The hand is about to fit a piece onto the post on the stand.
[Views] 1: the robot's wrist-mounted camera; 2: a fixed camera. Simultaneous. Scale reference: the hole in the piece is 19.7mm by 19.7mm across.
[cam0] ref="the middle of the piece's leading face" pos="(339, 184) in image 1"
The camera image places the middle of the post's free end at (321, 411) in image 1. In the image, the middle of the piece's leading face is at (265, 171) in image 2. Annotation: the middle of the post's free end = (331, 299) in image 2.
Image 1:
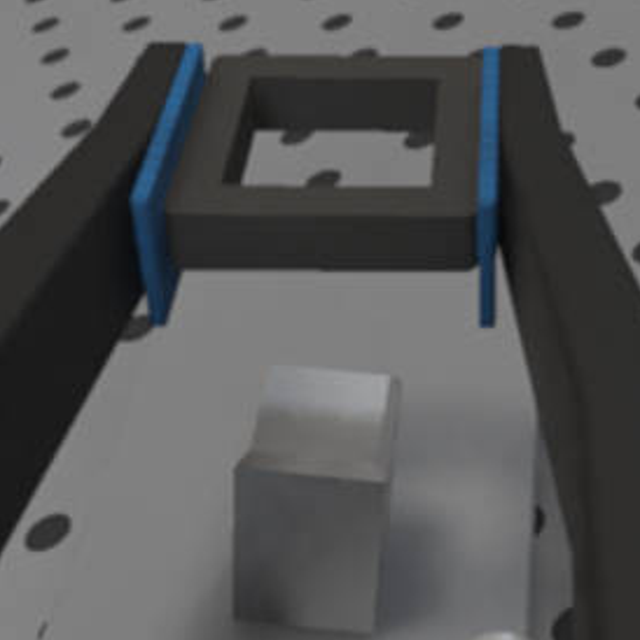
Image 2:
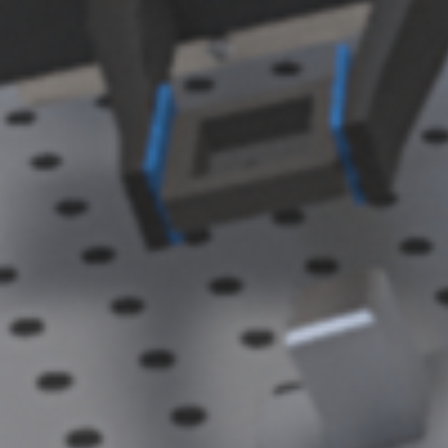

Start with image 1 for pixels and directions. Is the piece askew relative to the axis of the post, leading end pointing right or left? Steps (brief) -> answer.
Leading end at (339, 184)
10 mm back along its center line: (334, 101)
If it were straight, that would be at (343, 102)
The difference has a component of 9.7 px left
At about 10.24 px/mm, that's 9.7 / 10.24 = 0.9 mm
Its tail end leans asin(0.9 / 10) = 5° that way, so its leading end points right
Final answer: Right
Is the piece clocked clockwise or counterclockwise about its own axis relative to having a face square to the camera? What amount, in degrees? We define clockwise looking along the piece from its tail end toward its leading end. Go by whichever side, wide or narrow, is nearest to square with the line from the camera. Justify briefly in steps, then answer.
Across its leading end, its midline runs from (195, 183) to (482, 185)
Square to the camera, that would run from (193, 194) to (481, 174)
So it's rolled about 8° clockwise
Final answer: 8° clockwise
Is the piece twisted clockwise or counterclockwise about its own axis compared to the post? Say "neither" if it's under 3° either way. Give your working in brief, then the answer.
Across its leading end, its midline runs from (195, 183) to (482, 185)
Matched to the post, that would run from (197, 180) to (481, 189)
So it's rolled about 2° counterclockwise
Final answer: neither
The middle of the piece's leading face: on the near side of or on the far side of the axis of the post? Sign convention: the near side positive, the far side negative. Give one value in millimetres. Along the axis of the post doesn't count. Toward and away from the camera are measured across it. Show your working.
Image 1: leading end at (339, 184), post at (321, 411)
Image 2: leading end at (265, 171), post at (331, 299)
Let g be the gap along the axis, d the offset away from image 1's camera, and s the offset to the right in image 1
s ≈ 0.5 mm
In image 1 it looks 22.7 mm out along the axis: 0.71 g + 0.7 d = 22.7
In image 2 it looks 23.5 mm out along the axis: 0.88 g - 0.47 d + 0.09 s = 23.5
Solving: g = 28.5 mm, d = 3.5 mm
Final answer: -3.5
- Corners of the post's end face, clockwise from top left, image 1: (271, 363), (389, 376), (375, 462), (249, 449)
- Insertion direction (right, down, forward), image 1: [-0.11, 0.84, 0.53]
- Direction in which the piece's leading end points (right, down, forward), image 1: [-0.02, 0.85, 0.52]
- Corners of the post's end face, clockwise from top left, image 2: (298, 289), (371, 268), (365, 311), (290, 332)
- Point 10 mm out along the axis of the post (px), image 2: (309, 251)
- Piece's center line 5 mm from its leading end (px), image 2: (256, 145)
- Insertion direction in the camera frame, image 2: [0.35, 0.79, 0.51]
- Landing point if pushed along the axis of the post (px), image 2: (328, 311)
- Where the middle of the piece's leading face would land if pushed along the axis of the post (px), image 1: (327, 390)
